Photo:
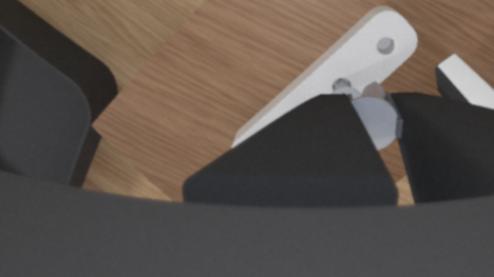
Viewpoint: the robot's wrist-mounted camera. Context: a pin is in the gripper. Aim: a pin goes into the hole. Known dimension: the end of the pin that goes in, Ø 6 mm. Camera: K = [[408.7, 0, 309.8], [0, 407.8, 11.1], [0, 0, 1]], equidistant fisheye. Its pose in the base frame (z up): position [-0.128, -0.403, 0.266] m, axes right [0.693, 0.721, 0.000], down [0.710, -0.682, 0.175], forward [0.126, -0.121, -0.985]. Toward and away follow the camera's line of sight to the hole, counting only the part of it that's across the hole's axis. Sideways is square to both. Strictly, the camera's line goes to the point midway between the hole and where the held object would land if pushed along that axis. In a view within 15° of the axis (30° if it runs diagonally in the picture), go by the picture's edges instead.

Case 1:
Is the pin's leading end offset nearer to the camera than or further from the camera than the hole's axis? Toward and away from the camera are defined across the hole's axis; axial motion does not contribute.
nearer
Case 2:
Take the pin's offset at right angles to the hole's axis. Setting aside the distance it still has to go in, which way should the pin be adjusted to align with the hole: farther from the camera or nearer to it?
Farther
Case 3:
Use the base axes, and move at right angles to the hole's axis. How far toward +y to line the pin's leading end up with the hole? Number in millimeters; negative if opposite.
+7.2
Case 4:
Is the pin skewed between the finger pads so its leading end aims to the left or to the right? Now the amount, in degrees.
right, 12°
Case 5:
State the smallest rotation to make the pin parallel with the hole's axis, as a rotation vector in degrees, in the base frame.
[-9, 8, 0]
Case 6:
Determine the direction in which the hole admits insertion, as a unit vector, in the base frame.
[0.00, 0.00, -1.00]
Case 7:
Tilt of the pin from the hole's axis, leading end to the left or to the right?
right
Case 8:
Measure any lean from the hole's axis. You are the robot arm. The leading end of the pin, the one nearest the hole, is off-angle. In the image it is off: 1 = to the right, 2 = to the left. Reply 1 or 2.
1
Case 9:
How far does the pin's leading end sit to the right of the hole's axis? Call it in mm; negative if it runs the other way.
-8.9
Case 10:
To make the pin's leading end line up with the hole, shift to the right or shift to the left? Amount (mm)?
right, 8.9 mm
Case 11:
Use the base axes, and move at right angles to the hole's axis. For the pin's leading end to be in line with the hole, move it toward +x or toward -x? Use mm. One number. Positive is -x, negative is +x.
-8.3
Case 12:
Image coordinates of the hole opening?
[386, 46]
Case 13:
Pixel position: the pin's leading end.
[375, 82]
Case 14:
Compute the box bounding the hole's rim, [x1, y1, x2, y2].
[377, 37, 395, 55]
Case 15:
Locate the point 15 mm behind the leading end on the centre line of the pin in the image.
[372, 103]
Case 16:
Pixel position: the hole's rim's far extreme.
[390, 54]
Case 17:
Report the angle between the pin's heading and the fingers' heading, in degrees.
12°
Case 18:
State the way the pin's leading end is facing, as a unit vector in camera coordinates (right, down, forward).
[0.20, -0.18, 0.96]
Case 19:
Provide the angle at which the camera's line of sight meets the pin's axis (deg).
20°
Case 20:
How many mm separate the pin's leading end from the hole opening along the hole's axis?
42.2 mm
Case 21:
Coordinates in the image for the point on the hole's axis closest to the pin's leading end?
[413, 84]
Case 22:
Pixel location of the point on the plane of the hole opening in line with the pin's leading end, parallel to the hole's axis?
[358, 44]
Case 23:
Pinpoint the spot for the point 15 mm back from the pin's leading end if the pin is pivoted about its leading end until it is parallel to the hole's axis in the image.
[384, 103]
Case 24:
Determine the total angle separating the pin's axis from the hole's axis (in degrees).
12°
